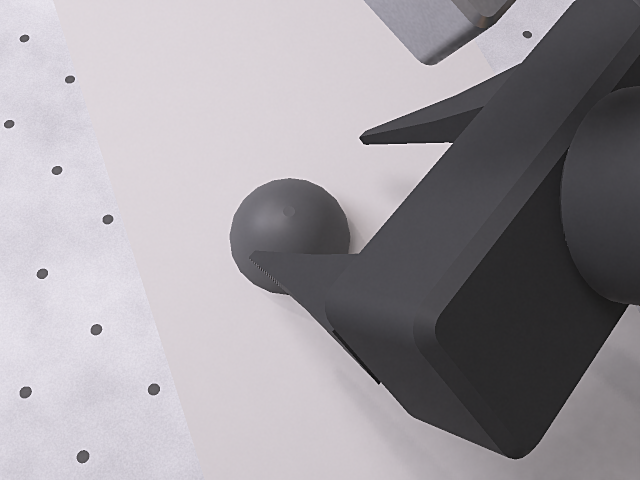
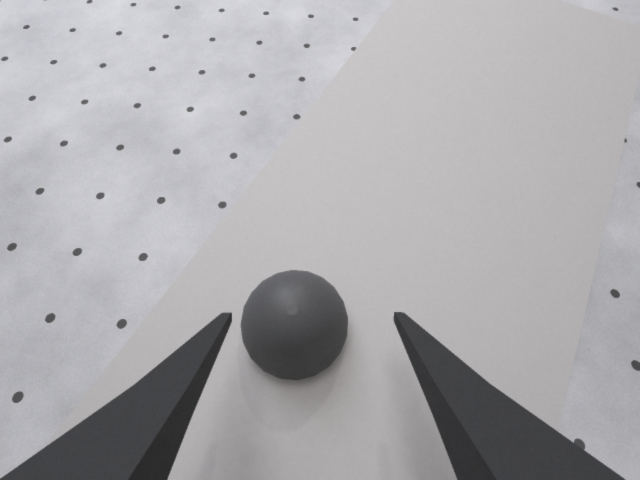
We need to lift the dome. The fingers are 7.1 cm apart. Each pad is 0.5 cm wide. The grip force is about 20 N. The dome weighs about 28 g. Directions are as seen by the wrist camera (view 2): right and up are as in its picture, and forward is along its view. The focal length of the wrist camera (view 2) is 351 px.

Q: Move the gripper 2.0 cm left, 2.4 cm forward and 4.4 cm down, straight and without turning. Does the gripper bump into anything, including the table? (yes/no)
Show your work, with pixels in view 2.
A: Path of the gripper's tip: (313, 316) to (275, 392)
Height above the table: 3.4 cm to -0.7 cm
After 4.4 cm, a finger hits the table at (203, 383).
Answer: yes

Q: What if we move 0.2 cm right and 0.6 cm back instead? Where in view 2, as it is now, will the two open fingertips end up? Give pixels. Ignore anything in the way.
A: (233, 319) and (401, 318)

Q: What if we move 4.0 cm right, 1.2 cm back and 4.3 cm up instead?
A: (323, 215) and (497, 215)
